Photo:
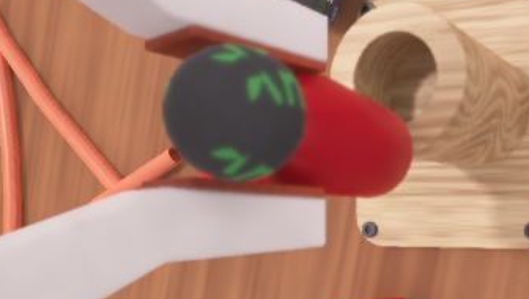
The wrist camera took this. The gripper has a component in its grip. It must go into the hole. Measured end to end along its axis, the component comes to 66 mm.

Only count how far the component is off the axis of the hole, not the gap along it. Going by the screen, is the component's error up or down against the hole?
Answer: The error is down on the screen.
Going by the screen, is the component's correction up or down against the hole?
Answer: The correction is up on the screen.
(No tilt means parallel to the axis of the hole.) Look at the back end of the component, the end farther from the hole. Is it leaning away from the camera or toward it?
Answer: Toward it
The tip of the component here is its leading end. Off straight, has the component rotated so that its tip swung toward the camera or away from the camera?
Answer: Away from the camera
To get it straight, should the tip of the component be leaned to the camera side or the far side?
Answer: Lean it 10° to the camera side.
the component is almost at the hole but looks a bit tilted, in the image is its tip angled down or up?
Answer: its tip is angled down.
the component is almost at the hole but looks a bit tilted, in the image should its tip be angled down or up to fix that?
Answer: its tip should be angled up.
